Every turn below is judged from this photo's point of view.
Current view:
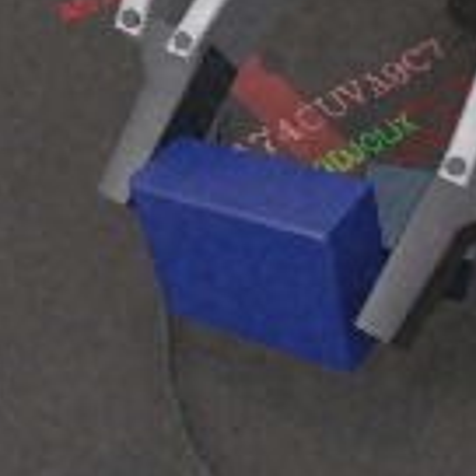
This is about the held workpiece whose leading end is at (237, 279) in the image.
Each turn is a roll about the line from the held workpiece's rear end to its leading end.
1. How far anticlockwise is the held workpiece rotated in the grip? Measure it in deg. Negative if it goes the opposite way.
15

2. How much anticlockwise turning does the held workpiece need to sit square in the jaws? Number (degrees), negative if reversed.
-15
